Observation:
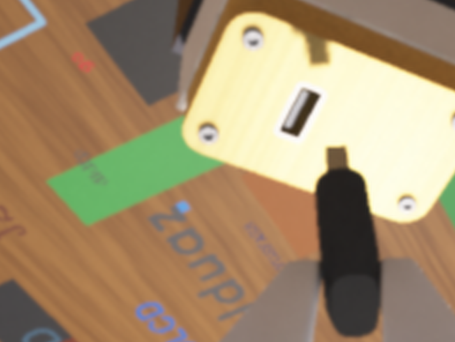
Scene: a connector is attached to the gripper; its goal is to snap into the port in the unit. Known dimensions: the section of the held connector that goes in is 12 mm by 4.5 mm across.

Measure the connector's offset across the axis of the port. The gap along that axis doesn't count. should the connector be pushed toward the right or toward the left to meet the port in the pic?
toward the left
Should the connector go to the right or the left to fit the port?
It should go to the left.
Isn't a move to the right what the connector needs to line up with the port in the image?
No
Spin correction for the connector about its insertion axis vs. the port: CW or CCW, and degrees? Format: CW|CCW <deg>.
CW 28
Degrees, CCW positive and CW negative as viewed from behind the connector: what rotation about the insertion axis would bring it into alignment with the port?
-28°
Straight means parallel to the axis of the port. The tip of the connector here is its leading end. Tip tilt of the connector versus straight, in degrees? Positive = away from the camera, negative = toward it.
+2°
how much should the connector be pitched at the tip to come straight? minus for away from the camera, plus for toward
+2°
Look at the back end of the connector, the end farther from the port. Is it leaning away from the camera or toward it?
Toward it
